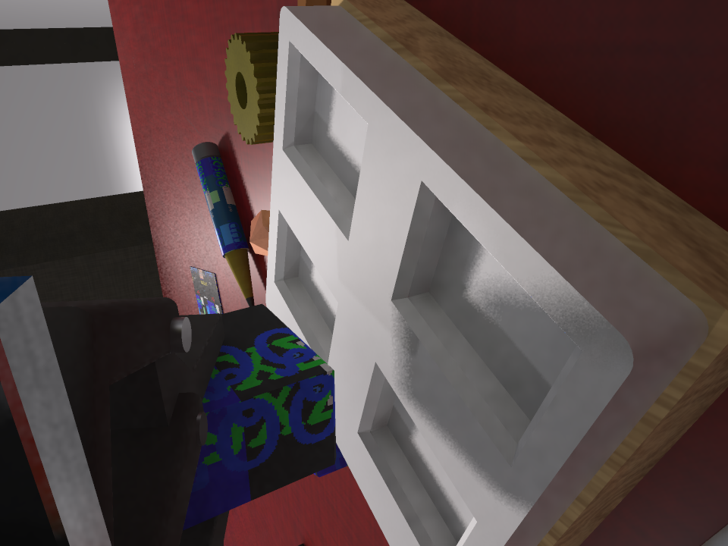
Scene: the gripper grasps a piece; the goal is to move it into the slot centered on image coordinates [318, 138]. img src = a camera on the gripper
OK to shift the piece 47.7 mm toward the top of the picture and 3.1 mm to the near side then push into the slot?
Not yet. Swing the piece's rear end 4° to the far side, pivoting on its leading end. Roll it 20° clockwise, as seen from its rear end. Then make that move, and slide it straight in.

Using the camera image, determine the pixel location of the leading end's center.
(299, 377)

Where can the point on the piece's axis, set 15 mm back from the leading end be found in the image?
(229, 401)

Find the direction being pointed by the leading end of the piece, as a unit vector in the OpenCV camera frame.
[0.84, -0.21, 0.50]

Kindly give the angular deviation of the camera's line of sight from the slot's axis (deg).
67°

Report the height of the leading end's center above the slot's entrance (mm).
14.4 mm

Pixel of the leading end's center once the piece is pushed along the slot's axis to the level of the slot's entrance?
(360, 358)
